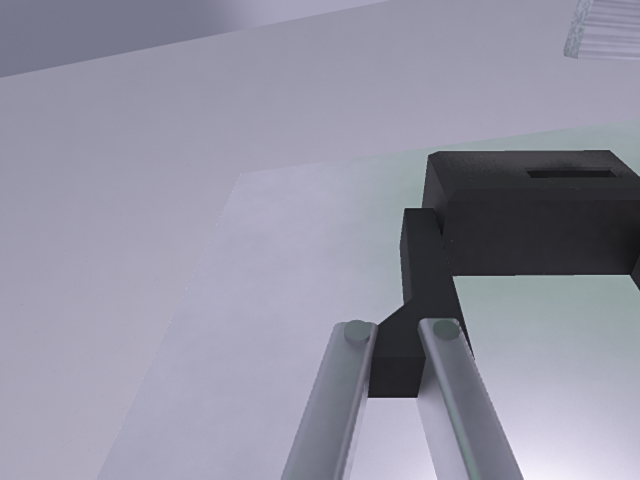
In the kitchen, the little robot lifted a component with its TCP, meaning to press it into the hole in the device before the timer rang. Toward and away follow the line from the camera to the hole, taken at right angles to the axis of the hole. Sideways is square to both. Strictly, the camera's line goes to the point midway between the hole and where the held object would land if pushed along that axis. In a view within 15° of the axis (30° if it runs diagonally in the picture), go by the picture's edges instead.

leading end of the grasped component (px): [605, 59]
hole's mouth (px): [572, 172]
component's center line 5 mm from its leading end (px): [614, 31]
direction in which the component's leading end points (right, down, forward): [-0.09, 0.89, 0.45]
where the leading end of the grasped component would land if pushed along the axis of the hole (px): [572, 172]
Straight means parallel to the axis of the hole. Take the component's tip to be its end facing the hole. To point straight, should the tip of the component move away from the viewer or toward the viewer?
away
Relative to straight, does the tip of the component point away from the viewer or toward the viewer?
toward
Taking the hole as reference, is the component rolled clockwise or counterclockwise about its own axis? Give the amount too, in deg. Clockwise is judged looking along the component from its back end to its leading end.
counterclockwise, 20°
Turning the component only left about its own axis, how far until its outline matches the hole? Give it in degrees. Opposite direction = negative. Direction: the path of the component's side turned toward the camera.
20
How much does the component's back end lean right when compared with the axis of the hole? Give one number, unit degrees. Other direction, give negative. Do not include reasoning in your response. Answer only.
1
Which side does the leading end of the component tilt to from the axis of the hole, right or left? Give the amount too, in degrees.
left, 1°
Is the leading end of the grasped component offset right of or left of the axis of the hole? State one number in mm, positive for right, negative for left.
-0.1
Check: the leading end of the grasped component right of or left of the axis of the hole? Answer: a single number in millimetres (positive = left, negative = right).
0.1
